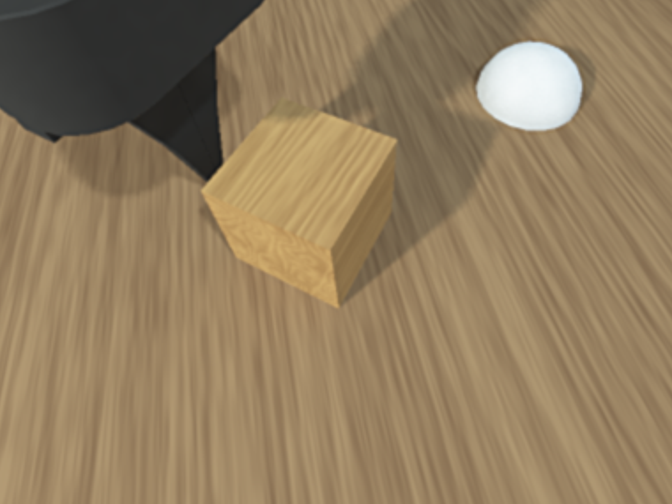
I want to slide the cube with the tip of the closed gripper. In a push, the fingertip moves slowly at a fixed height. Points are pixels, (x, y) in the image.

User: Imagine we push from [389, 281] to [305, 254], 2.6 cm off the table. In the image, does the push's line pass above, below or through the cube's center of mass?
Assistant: Below it

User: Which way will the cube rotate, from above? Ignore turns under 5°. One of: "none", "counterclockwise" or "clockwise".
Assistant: clockwise
